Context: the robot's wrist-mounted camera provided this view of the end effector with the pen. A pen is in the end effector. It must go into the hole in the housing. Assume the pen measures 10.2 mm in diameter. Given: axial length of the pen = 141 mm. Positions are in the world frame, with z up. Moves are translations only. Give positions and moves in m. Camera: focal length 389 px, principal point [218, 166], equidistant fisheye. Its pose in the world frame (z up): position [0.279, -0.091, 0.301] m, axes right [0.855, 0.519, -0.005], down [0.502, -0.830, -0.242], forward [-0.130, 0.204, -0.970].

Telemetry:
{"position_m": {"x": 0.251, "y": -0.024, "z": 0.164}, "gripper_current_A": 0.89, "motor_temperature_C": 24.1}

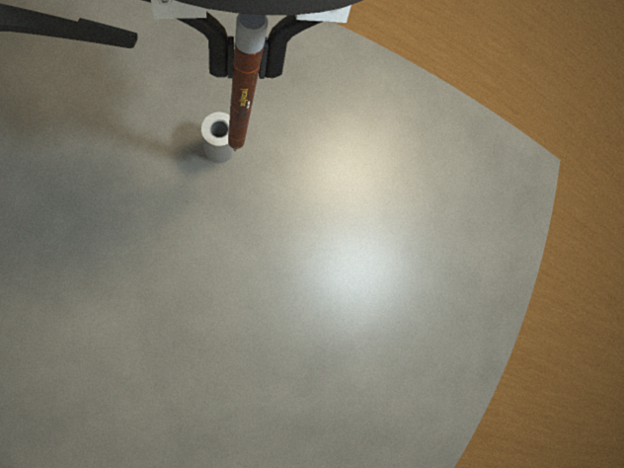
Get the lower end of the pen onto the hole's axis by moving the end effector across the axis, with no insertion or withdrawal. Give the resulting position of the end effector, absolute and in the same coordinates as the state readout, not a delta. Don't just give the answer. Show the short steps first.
Now at {"x": 0.251, "y": -0.024, "z": 0.164}
Move by {"x": -0.019, "y": 0.011, "z": 0.000}
x: 0.251 - 0.019 = 0.232
y: -0.024 + 0.011 = -0.013
z: 0.164 + 0.000 = 0.164
Answer: {"x": 0.232, "y": -0.013, "z": 0.164}
